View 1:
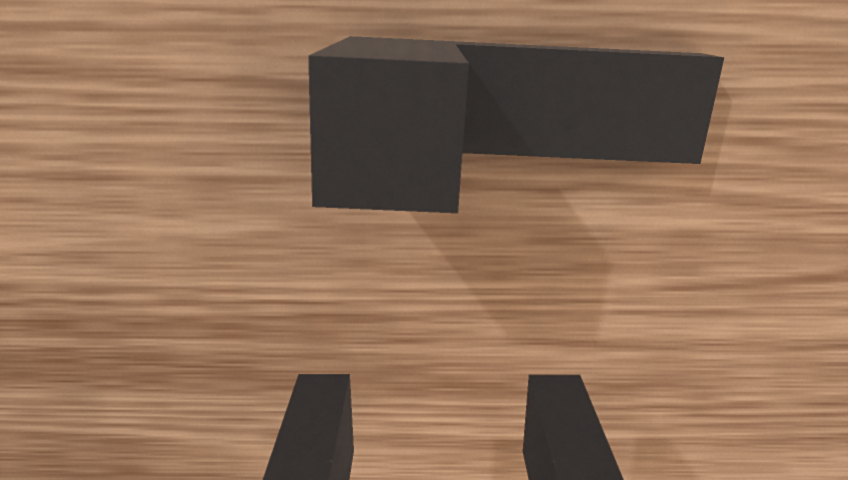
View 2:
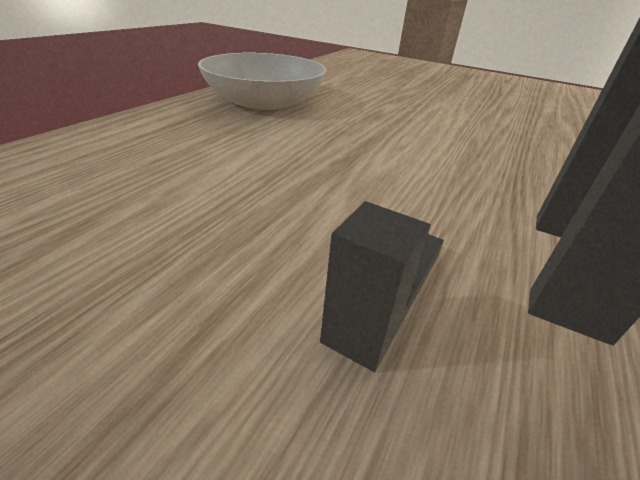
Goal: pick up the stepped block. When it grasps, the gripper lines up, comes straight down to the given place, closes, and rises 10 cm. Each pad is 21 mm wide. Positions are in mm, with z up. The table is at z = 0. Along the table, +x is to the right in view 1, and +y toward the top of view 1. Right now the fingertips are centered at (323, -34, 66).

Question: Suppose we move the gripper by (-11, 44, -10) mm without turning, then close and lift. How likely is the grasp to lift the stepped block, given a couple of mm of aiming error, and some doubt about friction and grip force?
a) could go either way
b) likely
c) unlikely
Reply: b

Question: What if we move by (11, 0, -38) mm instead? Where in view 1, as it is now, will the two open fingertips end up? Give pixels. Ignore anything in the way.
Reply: (405, 325) and (541, 325)

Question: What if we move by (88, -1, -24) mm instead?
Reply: (695, 356) and (842, 356)

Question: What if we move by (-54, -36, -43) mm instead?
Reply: (202, 416) and (325, 416)
